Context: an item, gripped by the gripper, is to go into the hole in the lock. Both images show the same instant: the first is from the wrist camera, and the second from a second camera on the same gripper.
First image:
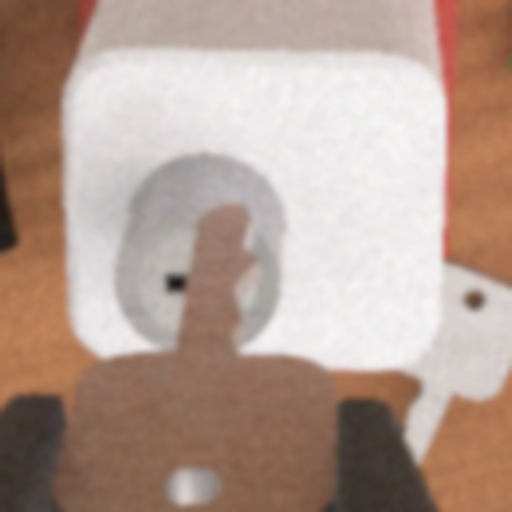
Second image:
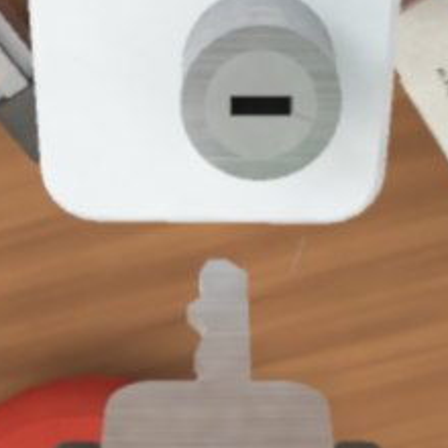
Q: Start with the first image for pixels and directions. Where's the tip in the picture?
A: (234, 212)
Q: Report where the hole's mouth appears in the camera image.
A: (197, 284)
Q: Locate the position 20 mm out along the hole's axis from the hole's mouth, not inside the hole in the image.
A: (177, 402)
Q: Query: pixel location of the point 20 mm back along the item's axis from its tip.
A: (217, 331)
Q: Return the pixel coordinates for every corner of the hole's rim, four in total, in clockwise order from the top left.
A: (164, 273), (229, 275), (229, 295), (165, 293)
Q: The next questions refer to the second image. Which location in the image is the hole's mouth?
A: (260, 105)
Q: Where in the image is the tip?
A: (217, 267)
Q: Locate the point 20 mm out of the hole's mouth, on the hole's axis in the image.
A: (266, 183)
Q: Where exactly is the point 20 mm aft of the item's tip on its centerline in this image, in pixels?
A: (217, 364)
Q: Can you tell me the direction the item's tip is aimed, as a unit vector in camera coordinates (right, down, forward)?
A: [0.00, -0.61, 0.80]
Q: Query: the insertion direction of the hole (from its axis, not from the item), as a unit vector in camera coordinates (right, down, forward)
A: [0.00, -0.61, 0.80]
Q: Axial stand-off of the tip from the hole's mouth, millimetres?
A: 10.4 mm
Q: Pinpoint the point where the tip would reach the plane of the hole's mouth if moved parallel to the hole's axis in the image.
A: (217, 224)
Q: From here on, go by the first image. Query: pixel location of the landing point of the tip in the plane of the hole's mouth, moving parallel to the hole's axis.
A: (241, 160)
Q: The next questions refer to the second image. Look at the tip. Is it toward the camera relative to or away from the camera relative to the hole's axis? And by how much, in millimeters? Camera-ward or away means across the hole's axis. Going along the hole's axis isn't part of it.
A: 14.1 mm away
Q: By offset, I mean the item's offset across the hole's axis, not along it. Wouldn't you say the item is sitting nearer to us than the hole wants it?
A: No
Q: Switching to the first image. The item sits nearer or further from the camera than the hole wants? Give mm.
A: Nearer, 14.9 mm.
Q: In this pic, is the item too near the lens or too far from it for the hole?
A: Too near
